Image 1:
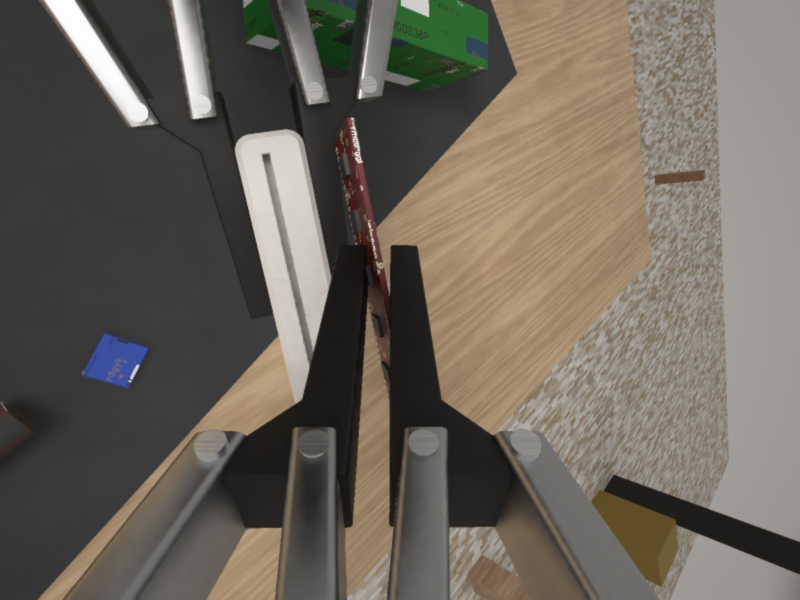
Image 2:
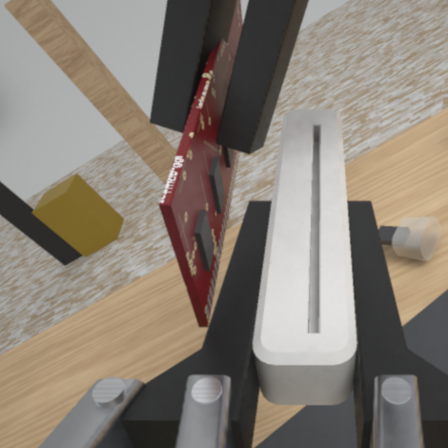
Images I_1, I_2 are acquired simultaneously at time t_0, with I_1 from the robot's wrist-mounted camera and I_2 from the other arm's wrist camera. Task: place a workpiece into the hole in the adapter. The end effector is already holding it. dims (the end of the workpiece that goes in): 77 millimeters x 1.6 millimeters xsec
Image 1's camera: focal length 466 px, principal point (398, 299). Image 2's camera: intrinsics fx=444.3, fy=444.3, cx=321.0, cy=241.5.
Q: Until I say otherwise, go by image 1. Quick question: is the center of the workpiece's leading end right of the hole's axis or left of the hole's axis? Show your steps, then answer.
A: Leading end at (365, 278), hole at (295, 289)
Gap along the axis ≈ 3.9 mm
Pushed straight in, it lands at (362, 276)
Its miss has a component of 67.0 px right
Scale that way ≈ 3.35 px/mm
Offset = 67.0 / 3.35 = 20.0 mm
Answer: Right
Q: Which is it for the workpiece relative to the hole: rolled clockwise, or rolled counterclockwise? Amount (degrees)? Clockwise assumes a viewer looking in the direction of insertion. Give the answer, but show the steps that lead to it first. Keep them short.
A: Across its leading end, its midline runs from (338, 152) to (389, 395)
Matched to the hole, that would run from (340, 152) to (388, 395)
So it's rolled about 1° counterclockwise
Answer: Counterclockwise, 1°
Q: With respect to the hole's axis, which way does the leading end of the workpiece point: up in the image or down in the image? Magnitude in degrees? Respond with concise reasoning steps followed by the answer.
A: Leading end at (365, 278)
30 mm back along its center line: (383, 287)
If it were straight, that would be at (390, 298)
The difference has a component of 11.4 px up in the image
At about 4.17 px/mm, that's 11.4 / 4.17 = 2.7 mm
Its rear end leans asin(2.7 / 30) = 5° that way, so its leading end points down in the image
Answer: Down, 5°
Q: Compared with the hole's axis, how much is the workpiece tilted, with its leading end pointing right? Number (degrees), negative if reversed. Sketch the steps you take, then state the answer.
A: Leading end at (365, 278)
30 mm back along its center line: (383, 287)
If it were straight, that would be at (390, 298)
The difference has a component of 6.3 px left
At about 4.13 px/mm, that's 6.3 / 4.13 = 1.5 mm
Its rear end leans asin(1.5 / 30) = 3° that way, so its leading end points right
Answer: 3
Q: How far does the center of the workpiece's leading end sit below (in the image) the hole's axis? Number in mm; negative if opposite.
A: -3.0
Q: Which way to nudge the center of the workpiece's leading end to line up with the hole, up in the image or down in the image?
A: Down
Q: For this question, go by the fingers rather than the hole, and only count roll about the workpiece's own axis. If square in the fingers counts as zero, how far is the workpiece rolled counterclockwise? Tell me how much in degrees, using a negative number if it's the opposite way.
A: 12
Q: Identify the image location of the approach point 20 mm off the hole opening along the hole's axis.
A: (300, 303)
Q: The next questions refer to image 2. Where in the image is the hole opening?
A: (315, 201)
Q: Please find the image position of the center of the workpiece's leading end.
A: (230, 186)
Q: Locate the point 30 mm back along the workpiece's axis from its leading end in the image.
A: (212, 66)
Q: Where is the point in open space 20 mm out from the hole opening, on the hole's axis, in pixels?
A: (314, 126)
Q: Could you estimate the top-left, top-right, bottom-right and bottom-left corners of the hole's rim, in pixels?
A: (313, 126), (320, 126), (319, 326), (307, 326)
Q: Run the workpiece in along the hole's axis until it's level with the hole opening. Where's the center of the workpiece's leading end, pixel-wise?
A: (232, 199)
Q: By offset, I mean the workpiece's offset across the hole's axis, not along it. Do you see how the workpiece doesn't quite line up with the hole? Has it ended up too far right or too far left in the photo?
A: It's ended up too far left.
